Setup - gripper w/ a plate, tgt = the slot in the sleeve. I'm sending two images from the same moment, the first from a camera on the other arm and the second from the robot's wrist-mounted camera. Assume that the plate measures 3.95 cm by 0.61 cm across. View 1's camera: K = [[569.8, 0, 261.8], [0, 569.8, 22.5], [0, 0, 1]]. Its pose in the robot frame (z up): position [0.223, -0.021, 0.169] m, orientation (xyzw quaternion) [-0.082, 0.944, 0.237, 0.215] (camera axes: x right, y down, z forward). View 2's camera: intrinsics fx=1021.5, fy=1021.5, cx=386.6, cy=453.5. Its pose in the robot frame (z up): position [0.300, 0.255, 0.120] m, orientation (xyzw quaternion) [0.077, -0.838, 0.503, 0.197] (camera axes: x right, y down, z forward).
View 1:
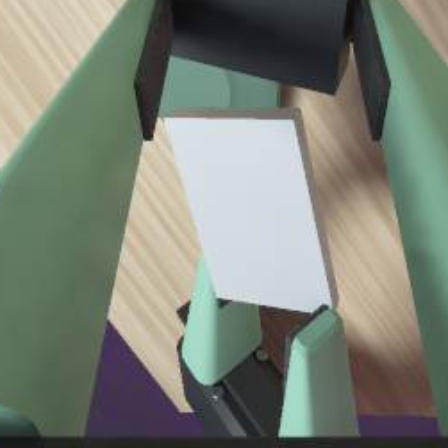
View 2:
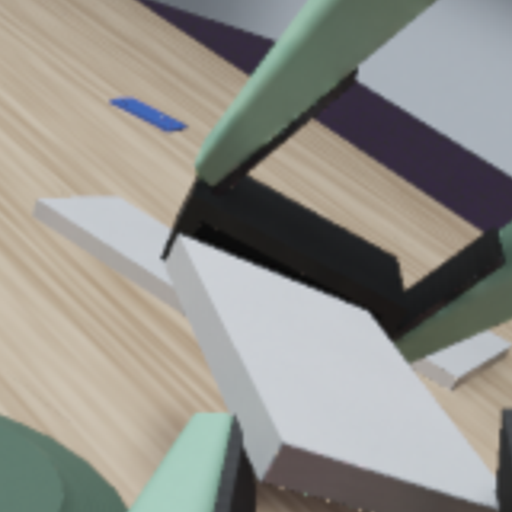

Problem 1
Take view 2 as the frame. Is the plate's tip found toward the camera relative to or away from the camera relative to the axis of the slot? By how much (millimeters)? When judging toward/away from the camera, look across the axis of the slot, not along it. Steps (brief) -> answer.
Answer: View 2: leading end at [270, 289], slot at [286, 284]
View 1: leading end at [229, 113], slot at [252, 58]
Let g be the gap along the axis, d the offset away from view 2's camera, and s the offset to the right in view 2
s ≈ -2.9 mm
In view 2 it looks 1.1 mm out along the axis: 0.36 g + 0.93 d + 0.02 s = 1.1
In view 1 it looks 15.2 mm out along the axis: 0.83 g - 0.41 d + 0.38 s = 15.2
Solving: g = 17.0 mm, d = -5.3 mm
Answer: toward, 5.3 mm
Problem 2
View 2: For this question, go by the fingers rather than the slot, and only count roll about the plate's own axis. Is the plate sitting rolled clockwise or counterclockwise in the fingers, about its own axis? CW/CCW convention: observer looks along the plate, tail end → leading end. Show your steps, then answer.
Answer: Across its leading end, its midline runs from [263, 304] to [278, 274]
Square in the fingers, that would run from [271, 304] to [269, 273]
So it's rolled about 31° clockwise
Answer: clockwise
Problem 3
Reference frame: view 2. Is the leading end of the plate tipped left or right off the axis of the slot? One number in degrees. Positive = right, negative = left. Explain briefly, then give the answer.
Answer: Leading end at [270, 289]
50 mm back along its center line: [359, 431]
If it were straight, that would be at [255, 421]
The difference has a component of 104.5 px right
At about 7.06 px/mm, that's 104.5 / 7.06 = 14.8 mm
Its tail end leans asin(14.8 / 50) = 17° that way, so its leading end points left
Answer: -17
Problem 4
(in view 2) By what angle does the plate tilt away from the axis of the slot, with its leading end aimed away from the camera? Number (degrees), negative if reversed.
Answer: -2
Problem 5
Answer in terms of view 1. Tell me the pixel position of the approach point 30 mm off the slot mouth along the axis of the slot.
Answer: [249, 144]
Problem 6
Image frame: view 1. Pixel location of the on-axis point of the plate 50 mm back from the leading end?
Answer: [265, 255]
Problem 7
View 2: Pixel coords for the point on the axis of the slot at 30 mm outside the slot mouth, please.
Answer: [281, 347]
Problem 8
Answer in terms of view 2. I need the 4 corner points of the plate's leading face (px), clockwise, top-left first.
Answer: [178, 233], [367, 311], [352, 338], [163, 265]
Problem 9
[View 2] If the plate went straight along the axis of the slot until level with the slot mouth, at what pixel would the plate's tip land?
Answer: [274, 257]
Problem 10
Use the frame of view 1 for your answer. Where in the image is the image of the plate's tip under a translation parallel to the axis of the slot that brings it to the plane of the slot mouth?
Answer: [230, 61]
